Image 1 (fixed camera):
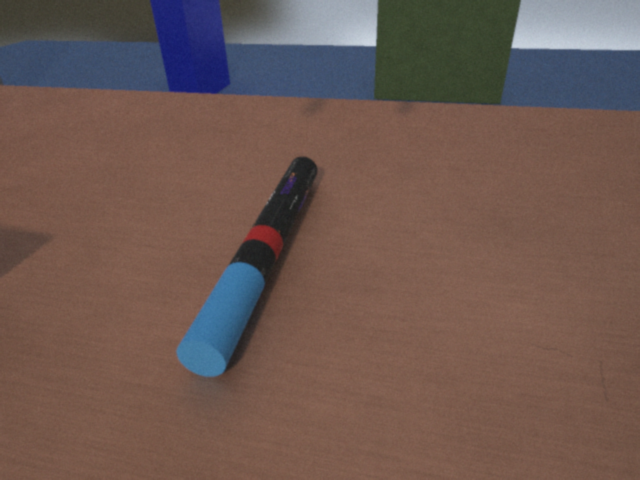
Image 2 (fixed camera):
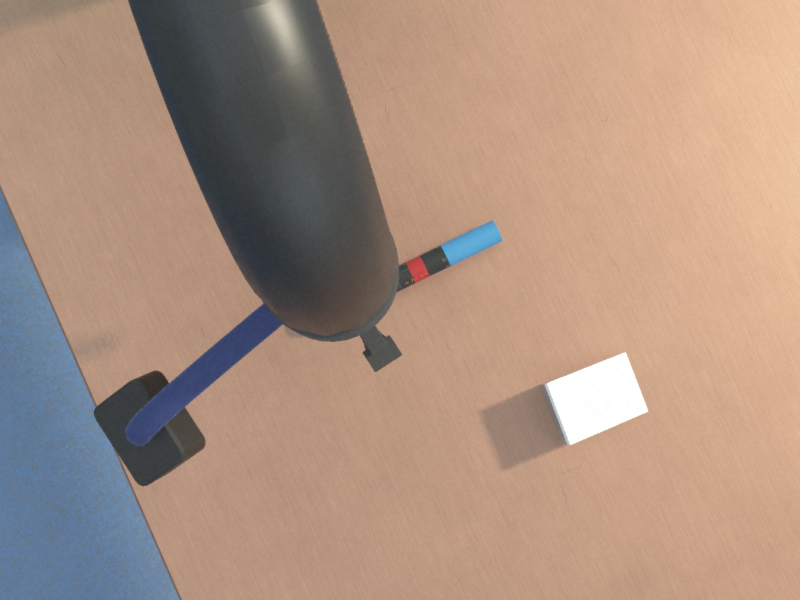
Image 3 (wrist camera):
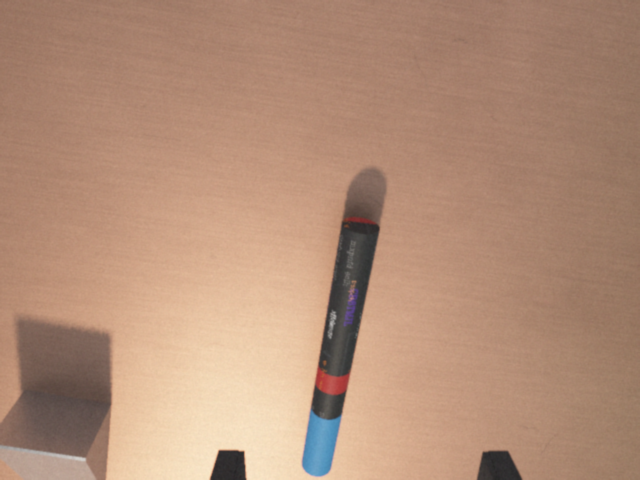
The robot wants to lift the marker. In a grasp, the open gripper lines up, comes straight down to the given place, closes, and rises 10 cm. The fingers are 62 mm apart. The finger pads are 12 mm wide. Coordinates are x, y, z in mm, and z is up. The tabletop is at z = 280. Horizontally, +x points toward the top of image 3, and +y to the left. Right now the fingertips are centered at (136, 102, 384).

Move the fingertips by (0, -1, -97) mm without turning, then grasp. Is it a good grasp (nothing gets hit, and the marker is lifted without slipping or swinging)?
Yes.

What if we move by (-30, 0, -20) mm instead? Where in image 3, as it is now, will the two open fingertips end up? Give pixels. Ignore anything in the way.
(259, 479) and (448, 479)
